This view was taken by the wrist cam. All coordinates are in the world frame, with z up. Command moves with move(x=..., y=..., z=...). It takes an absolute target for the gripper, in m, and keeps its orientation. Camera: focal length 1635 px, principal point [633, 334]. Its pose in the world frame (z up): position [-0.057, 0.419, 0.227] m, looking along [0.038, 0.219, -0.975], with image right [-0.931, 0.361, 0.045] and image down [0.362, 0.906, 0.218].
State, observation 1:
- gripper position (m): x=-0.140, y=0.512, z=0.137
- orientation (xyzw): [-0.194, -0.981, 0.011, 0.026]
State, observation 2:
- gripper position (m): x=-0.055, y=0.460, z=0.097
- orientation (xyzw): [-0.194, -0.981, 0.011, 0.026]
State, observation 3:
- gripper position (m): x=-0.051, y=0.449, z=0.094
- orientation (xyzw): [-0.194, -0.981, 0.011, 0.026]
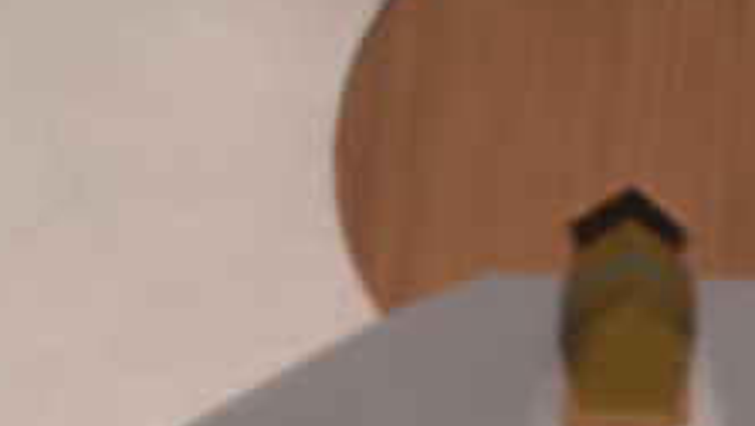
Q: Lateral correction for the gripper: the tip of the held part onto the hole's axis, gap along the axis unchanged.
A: move(x=-0.052, y=0.450, z=0.094)

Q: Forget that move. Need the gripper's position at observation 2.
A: x=-0.055, y=0.460, z=0.097

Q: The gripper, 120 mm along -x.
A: move(x=-0.171, y=0.449, z=0.094)

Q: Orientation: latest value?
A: [-0.194, -0.981, 0.011, 0.026]
